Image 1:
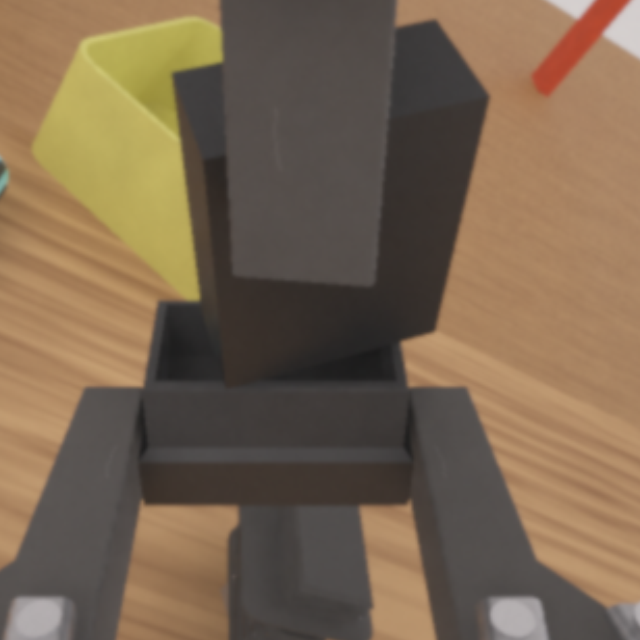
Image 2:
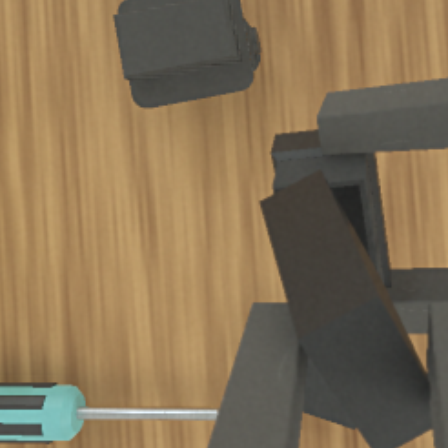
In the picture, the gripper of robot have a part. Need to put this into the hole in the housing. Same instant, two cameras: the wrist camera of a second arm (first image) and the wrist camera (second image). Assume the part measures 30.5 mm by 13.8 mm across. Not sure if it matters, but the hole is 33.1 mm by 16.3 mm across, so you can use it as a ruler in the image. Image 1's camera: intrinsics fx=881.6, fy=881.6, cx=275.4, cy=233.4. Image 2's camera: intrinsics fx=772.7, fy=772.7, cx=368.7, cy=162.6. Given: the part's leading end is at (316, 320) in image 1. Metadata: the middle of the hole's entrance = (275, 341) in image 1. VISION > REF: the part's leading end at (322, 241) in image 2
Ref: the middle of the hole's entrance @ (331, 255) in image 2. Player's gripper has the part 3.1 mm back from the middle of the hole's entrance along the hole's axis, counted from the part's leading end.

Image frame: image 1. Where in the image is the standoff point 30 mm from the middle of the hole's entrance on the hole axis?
(275, 160)
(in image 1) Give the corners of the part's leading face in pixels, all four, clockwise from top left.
(201, 309), (398, 259), (435, 332), (225, 389)
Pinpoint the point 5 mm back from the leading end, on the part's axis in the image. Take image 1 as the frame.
(317, 300)
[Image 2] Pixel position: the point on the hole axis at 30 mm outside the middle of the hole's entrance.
(323, 349)
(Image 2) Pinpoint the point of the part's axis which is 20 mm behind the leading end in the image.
(344, 296)
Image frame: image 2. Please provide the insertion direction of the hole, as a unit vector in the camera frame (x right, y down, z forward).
[0.00, -0.46, 0.89]
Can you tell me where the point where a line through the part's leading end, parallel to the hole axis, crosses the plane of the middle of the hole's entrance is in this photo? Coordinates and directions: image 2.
(323, 232)
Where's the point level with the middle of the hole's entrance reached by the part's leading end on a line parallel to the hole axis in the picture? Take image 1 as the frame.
(316, 337)
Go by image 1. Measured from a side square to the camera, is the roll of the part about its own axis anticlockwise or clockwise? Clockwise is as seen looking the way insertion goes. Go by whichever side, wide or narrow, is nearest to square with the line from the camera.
anticlockwise
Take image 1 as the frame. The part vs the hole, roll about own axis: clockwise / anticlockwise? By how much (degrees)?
17° anticlockwise
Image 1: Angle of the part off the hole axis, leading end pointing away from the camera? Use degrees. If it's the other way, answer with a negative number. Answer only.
15
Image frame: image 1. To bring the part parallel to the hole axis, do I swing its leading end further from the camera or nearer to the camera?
nearer
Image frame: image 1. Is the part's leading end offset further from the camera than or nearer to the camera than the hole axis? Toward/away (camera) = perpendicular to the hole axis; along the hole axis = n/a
further
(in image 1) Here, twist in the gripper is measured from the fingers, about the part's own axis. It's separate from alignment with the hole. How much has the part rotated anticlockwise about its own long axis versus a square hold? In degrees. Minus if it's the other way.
24
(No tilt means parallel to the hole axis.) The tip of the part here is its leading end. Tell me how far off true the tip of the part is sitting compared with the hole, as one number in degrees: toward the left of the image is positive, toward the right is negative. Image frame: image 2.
15°
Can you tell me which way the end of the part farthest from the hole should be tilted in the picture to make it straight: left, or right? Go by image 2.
Left
